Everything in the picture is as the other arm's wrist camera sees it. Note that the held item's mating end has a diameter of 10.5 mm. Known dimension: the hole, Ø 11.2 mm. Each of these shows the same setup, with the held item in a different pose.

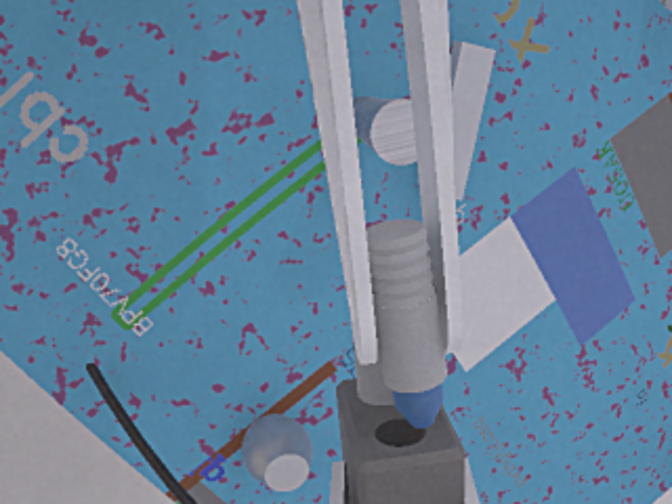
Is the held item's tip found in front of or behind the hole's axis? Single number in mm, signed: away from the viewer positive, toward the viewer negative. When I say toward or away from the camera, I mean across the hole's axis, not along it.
0
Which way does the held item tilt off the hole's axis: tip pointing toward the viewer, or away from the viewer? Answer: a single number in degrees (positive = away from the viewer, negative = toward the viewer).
1

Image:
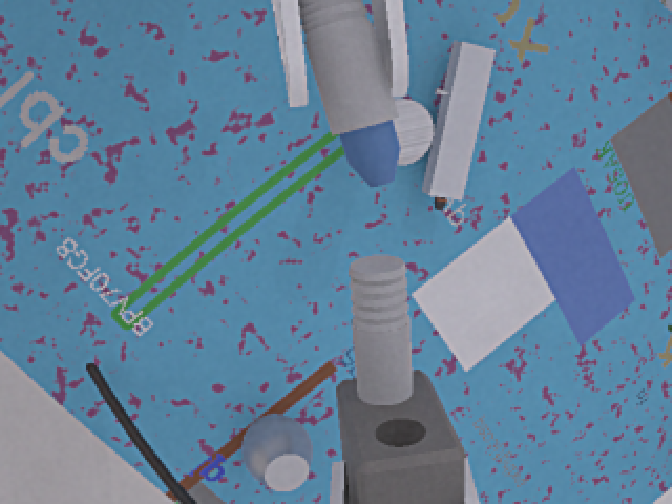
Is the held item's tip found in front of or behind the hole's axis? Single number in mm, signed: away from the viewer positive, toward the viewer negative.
5
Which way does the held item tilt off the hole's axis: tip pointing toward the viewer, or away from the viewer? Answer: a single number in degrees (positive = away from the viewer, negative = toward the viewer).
-7
